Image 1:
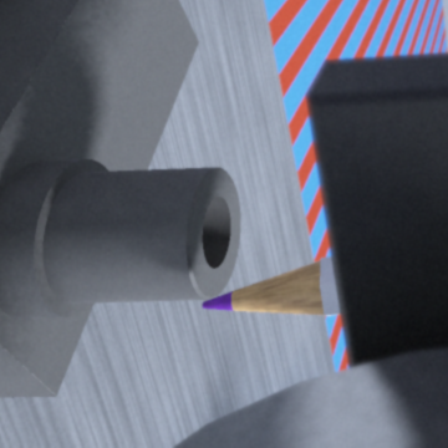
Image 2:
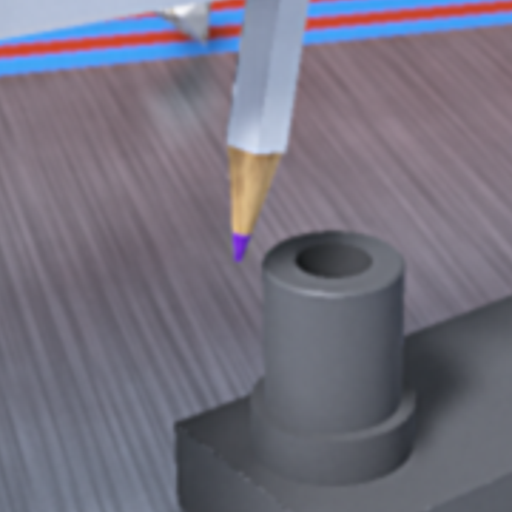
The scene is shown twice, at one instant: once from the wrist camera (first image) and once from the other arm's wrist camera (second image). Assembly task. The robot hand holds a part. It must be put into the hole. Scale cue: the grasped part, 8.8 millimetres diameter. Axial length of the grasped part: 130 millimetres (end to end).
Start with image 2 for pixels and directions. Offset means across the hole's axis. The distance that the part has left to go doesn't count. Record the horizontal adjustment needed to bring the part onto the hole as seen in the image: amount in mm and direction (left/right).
12.9 mm right
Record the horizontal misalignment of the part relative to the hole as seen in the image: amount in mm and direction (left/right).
12.9 mm left
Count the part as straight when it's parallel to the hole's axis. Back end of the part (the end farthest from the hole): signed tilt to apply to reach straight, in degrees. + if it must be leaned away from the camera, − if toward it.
-3.2°
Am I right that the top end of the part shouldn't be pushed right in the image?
Yes
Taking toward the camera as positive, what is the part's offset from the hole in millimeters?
5.3 mm
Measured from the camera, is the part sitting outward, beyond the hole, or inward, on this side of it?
Inward
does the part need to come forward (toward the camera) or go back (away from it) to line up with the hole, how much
back, 5.3 mm
